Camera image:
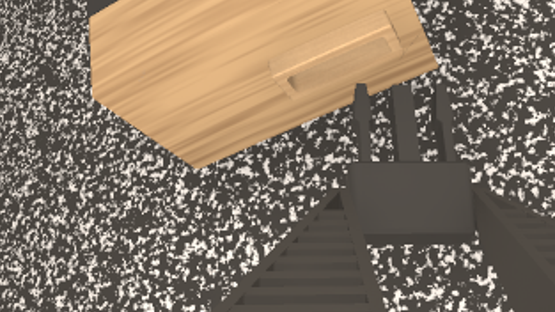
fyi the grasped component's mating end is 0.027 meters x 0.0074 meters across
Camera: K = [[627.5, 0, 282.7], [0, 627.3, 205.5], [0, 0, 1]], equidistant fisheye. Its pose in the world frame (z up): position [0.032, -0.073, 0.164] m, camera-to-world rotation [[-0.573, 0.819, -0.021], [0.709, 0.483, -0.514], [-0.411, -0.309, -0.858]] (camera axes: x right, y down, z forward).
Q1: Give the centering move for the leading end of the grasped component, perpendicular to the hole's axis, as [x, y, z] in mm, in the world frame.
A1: [8.9, -7.0, 12.8]

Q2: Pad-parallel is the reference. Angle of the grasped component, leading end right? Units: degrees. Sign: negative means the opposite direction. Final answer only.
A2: 0

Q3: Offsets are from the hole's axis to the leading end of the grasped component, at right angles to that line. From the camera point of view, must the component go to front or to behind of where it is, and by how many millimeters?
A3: To front, 11.4 mm

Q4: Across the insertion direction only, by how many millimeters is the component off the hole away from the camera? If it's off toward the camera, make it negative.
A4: +11.4 mm

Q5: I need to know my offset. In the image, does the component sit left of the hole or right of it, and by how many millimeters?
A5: Right of it, 12.8 mm

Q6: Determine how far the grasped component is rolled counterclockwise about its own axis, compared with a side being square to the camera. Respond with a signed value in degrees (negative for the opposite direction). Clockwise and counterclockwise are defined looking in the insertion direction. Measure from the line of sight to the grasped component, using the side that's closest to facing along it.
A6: -12

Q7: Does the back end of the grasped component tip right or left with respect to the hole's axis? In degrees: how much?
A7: left, 12 degrees

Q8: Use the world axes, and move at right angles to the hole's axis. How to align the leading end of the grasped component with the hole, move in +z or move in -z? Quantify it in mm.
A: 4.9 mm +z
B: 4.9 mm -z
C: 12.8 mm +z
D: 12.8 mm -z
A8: C

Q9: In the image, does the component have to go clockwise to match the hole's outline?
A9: No.
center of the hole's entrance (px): (339, 65)
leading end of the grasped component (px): (399, 90)
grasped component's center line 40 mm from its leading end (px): (413, 231)
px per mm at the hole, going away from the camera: 2.2
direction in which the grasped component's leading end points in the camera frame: [-0.01, -0.93, 0.38]
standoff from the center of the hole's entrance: 6.4 mm
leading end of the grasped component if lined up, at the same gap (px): (345, 84)
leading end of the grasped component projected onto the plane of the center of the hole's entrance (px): (392, 72)
